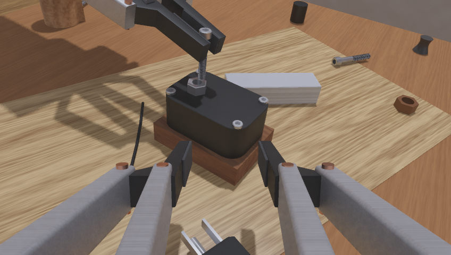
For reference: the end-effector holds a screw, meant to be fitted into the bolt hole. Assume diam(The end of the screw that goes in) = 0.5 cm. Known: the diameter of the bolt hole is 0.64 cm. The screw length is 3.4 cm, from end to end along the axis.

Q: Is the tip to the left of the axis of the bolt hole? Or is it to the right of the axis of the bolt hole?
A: Right
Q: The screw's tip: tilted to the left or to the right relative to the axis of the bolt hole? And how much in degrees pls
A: 1.9° left
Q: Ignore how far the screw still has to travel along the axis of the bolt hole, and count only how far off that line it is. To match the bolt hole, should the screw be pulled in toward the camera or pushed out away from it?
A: Pulled in
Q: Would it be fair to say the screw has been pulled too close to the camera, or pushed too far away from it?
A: pushed
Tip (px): (201, 78)
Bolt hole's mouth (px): (197, 82)
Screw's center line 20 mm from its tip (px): (203, 50)
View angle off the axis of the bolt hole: 56.5°
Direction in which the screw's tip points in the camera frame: [-0.12, 0.78, 0.61]
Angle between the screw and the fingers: 75.2°
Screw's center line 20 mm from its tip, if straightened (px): (202, 51)
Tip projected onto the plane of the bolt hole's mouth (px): (201, 80)
